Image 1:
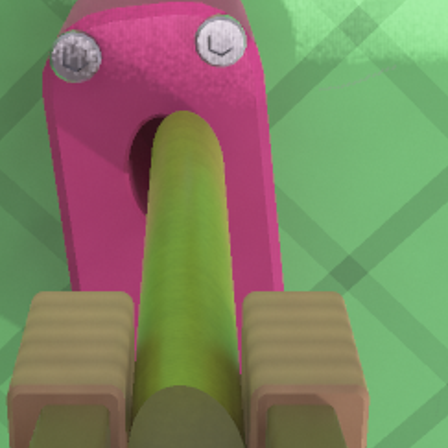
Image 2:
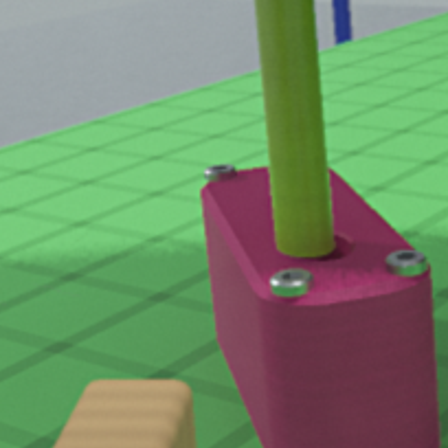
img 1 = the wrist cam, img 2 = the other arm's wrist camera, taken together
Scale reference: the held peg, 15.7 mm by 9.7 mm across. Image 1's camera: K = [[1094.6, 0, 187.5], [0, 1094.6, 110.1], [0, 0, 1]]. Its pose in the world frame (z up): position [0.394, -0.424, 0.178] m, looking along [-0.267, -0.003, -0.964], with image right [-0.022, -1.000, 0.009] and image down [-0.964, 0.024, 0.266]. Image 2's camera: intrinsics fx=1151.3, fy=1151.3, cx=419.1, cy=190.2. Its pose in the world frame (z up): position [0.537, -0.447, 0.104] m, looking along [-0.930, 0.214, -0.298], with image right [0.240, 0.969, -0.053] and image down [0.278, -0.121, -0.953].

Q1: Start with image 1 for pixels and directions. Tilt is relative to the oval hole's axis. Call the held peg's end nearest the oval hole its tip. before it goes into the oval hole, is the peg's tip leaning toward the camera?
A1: yes
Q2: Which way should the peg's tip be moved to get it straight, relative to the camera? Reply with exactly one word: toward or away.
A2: away
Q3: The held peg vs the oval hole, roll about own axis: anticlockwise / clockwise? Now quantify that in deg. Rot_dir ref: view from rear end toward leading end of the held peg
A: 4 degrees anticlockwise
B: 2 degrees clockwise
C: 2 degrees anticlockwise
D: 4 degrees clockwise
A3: C
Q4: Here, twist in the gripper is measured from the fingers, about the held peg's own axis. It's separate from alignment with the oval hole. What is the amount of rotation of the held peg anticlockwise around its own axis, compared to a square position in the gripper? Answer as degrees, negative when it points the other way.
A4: 8
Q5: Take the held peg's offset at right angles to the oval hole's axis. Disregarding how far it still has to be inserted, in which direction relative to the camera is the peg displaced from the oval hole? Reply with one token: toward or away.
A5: toward
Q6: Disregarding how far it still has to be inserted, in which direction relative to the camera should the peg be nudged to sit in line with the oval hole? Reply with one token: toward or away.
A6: away
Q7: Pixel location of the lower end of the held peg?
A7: (188, 164)
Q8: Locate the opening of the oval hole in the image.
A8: (166, 175)
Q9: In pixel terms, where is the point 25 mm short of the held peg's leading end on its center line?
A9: (188, 248)
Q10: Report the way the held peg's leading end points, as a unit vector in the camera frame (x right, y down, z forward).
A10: [0.00, -0.34, 0.94]
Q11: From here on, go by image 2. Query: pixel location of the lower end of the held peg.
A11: (305, 245)
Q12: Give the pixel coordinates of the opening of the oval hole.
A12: (321, 244)
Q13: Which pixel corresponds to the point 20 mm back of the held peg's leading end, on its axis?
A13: (295, 133)
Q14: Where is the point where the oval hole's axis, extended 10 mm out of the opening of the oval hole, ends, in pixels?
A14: (316, 190)
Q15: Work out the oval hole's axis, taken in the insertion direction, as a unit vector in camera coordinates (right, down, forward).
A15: [0.05, 0.95, 0.30]
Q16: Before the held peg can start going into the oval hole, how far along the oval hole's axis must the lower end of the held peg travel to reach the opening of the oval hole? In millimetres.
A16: 0.7 mm
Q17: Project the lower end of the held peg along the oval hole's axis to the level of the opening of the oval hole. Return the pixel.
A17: (305, 249)
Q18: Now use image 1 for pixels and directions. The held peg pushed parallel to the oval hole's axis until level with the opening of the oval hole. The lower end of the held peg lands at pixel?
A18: (188, 162)
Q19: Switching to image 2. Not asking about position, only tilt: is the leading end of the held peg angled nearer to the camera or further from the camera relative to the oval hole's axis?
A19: Nearer
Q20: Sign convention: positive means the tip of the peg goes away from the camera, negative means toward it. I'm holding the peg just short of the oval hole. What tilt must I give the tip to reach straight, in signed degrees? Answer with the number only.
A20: 5
